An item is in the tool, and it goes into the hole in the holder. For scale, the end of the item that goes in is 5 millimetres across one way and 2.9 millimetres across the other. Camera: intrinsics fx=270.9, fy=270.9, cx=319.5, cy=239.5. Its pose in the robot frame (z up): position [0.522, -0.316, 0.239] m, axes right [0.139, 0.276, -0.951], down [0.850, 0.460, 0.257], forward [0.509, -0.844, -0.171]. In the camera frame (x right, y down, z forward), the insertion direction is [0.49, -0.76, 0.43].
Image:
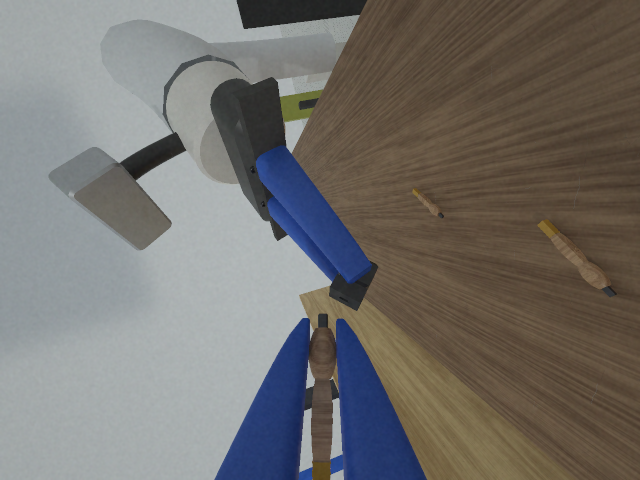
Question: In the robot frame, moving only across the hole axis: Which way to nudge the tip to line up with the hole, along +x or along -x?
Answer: +x
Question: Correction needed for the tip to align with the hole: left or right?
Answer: right
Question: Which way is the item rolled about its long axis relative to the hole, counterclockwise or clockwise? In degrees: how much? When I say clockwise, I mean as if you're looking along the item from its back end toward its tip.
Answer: Can't tell exactly from this view: somewhere between 30.0° clockwise and 16.0° counterclockwise. I'd look again from closer, or from another side.
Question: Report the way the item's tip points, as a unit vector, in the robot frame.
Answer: [-0.49, -0.81, -0.32]
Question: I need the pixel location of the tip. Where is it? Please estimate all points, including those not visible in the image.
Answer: (323, 314)
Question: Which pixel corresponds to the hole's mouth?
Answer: (343, 299)
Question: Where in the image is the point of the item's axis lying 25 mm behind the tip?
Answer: (322, 369)
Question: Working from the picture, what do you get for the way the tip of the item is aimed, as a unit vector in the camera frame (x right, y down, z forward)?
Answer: [0.02, -0.87, 0.49]
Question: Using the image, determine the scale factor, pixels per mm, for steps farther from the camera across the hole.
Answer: 0.6
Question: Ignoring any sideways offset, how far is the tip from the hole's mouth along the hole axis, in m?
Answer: 0.0121 m
